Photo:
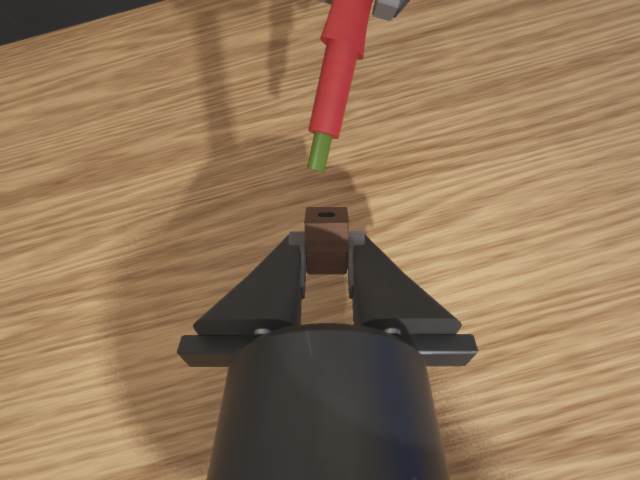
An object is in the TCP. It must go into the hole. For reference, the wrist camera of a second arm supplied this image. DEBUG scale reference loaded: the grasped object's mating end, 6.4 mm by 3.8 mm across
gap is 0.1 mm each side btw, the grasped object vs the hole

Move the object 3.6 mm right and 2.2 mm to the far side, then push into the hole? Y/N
No. Tilt the object's tail end 14° left and 22° to the near side, pivoting on its tip. Twist it 27° clockwise, as seen from its tail end. Then make that move, and push it straight in.
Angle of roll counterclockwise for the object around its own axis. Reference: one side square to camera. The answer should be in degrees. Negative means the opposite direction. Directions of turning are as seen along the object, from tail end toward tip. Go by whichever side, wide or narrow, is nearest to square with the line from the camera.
27
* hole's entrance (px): (326, 214)
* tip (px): (315, 170)
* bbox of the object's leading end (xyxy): [306, 167, 324, 172]
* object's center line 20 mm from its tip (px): (329, 108)
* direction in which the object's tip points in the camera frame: [-0.23, 0.96, 0.16]
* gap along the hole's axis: 17.8 mm
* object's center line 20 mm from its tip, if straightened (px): (314, 105)
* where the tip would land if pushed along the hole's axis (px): (316, 217)
